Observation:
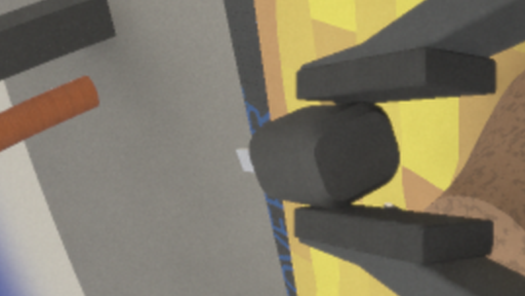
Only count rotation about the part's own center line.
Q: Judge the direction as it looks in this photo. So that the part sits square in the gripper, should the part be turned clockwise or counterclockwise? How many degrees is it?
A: Clockwise, 24°
